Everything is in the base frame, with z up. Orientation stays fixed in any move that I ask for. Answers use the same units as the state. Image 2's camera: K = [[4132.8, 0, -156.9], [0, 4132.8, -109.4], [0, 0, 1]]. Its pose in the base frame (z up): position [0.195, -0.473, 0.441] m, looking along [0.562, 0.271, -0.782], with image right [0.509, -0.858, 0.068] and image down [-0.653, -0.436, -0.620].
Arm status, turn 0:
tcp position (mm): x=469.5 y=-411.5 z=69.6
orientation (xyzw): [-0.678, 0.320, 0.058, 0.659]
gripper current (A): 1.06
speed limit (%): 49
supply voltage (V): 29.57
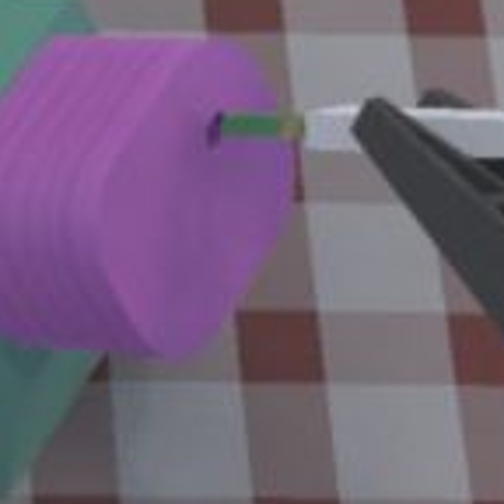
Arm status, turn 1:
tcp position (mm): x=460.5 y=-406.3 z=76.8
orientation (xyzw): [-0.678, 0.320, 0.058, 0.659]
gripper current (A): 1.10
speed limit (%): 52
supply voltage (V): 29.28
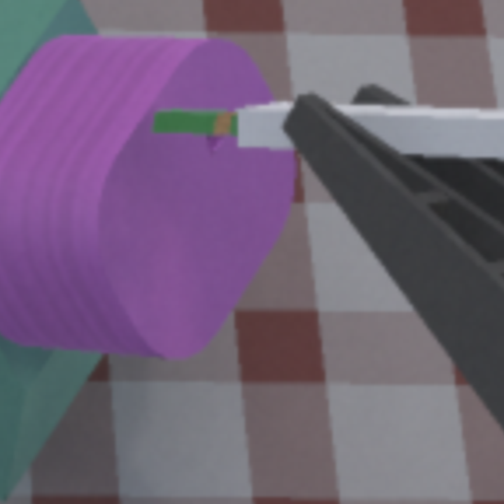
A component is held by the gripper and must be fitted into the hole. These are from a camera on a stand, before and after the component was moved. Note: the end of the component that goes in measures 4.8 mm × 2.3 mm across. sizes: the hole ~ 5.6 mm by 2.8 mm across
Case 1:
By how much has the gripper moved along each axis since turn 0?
x=-9.0 y=5.2 z=7.2
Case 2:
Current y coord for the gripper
-406.3 mm
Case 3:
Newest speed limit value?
52%
